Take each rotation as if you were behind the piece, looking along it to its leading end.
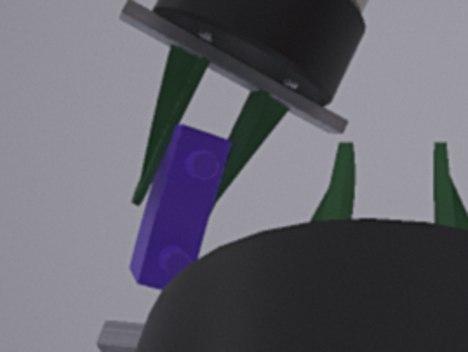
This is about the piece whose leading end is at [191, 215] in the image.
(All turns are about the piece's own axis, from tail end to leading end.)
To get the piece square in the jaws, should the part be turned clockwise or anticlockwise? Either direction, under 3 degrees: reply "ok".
Anticlockwise
